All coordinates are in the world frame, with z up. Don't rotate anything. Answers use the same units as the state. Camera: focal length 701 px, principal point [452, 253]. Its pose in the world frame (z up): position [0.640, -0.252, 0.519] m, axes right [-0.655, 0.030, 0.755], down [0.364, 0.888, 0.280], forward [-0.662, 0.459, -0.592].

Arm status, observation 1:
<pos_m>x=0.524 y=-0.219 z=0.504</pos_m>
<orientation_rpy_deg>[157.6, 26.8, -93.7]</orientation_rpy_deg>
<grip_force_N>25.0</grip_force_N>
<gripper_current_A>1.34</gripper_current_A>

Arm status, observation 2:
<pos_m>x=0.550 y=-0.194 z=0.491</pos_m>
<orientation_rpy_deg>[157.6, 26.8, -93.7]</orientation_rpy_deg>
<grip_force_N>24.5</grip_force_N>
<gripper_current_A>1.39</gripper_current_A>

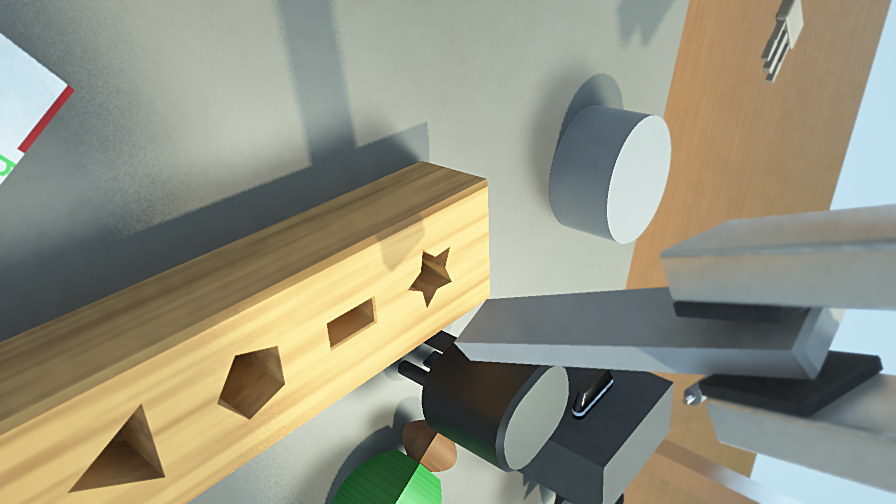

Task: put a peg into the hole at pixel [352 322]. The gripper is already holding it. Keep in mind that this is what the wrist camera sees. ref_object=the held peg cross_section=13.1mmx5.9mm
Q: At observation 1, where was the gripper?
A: x=0.524 y=-0.219 z=0.504

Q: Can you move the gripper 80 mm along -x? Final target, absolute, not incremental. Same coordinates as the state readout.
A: x=0.470 y=-0.194 z=0.491

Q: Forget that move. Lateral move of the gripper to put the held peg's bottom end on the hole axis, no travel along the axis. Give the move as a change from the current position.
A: x=0.016 y=0.000 z=0.000
